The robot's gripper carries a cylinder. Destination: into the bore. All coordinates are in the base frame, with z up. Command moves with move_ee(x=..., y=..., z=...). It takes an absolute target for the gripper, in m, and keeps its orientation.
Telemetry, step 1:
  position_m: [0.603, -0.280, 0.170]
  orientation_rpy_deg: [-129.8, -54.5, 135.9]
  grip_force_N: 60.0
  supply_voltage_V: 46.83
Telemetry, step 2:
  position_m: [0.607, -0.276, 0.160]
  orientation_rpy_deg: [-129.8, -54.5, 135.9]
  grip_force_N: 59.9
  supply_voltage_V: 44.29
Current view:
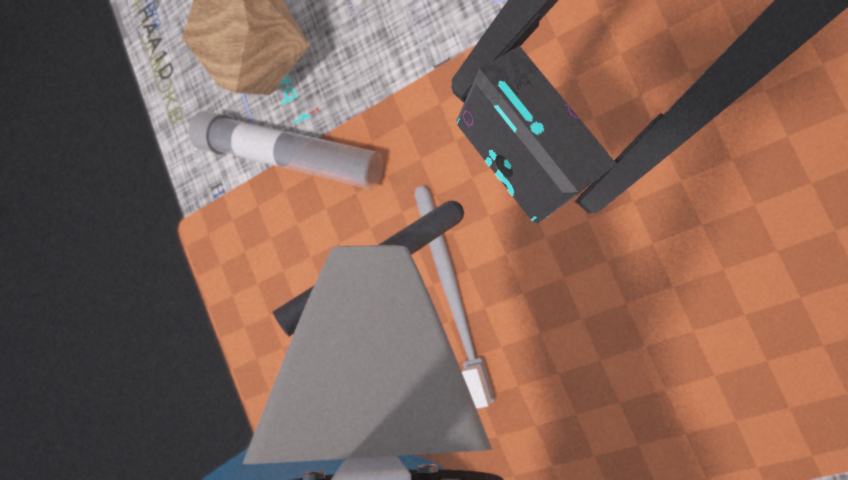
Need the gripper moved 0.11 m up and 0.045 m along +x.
move_ee(x=0.652, y=-0.276, z=0.270)

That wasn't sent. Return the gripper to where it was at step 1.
move_ee(x=0.603, y=-0.280, z=0.170)

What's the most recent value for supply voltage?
44.29 V
